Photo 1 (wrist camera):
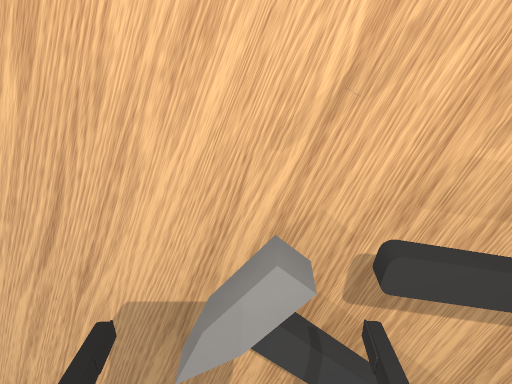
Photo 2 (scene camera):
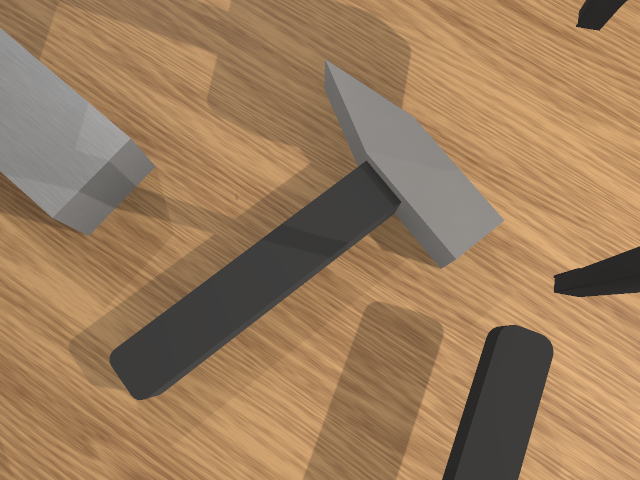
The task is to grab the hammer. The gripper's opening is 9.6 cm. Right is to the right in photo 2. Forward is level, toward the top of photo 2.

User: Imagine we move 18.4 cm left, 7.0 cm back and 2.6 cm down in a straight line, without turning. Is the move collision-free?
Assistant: Yes.
